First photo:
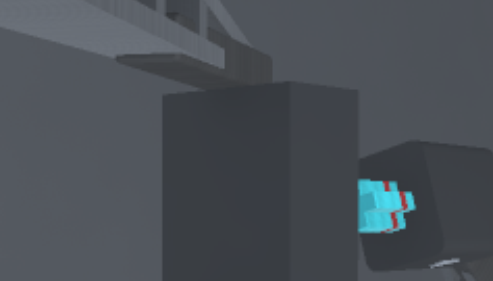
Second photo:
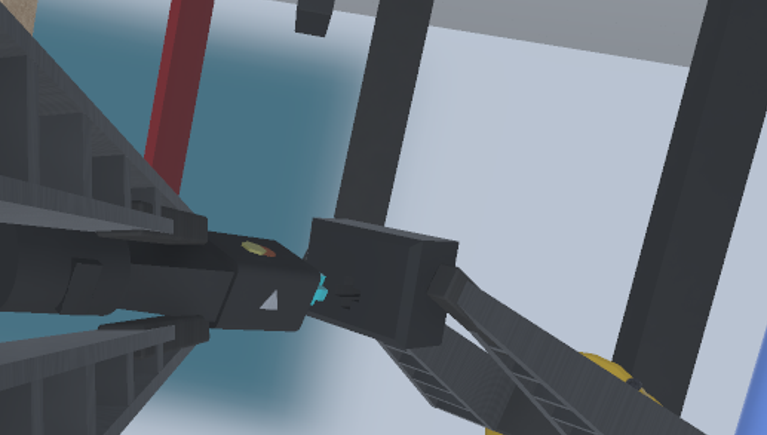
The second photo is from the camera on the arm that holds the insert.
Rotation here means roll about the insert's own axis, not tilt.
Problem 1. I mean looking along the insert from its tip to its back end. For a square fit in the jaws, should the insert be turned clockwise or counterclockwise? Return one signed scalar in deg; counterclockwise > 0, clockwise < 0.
-28.0

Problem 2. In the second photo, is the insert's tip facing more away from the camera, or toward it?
Away
